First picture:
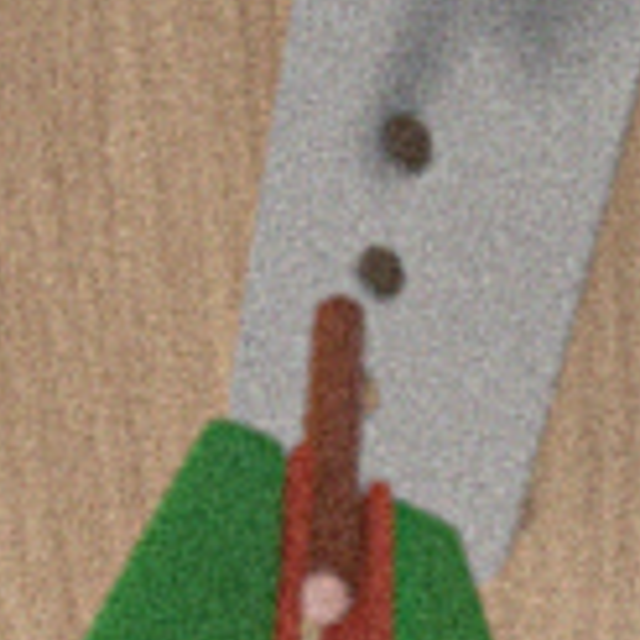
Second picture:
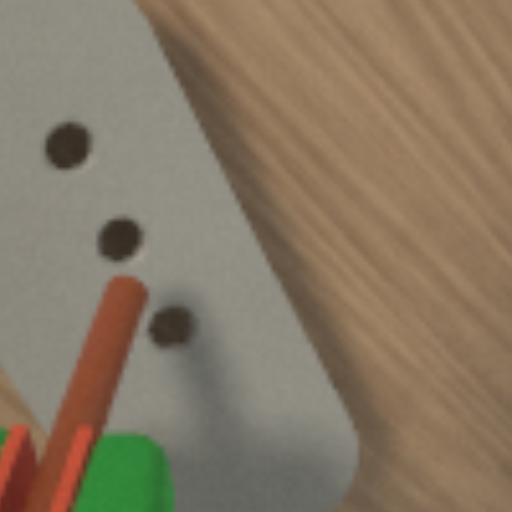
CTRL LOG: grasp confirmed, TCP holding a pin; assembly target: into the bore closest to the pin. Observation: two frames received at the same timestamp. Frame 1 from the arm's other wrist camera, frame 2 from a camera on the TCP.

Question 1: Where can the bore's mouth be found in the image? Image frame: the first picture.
(377, 272)

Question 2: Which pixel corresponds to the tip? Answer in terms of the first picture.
(339, 315)

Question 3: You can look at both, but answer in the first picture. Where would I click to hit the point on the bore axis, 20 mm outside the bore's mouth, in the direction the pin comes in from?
(237, 347)

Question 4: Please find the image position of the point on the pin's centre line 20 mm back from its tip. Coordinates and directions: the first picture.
(331, 441)

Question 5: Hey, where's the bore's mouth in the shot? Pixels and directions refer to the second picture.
(122, 242)

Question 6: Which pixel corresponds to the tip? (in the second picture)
(127, 289)

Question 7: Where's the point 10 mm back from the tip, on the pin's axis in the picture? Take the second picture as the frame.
(105, 351)

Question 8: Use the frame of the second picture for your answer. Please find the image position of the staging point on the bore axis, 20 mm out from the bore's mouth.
(178, 306)

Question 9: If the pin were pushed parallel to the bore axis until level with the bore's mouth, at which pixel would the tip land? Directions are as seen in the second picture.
(103, 259)

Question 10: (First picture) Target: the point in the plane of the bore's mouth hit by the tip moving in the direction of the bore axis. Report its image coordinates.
(404, 280)

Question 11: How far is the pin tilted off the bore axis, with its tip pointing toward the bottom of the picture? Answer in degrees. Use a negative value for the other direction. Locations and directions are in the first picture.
-22.3

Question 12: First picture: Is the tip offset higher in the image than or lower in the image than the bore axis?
lower

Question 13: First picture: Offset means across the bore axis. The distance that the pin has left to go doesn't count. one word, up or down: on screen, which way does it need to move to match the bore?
up

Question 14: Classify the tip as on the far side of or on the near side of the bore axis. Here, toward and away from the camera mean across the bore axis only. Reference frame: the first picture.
near side

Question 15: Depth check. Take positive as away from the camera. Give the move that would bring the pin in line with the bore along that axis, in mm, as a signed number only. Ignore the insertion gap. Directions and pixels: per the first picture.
+2

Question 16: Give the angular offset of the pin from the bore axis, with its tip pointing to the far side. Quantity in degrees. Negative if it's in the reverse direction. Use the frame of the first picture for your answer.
25.9

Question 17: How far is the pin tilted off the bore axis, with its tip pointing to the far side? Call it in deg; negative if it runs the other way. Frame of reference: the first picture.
25.9

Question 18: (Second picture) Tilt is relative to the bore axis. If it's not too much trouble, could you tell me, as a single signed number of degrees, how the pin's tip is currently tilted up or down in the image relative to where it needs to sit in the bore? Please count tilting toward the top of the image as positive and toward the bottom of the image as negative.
+14.3°

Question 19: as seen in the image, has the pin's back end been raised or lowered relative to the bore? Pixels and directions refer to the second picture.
it's been lowered.
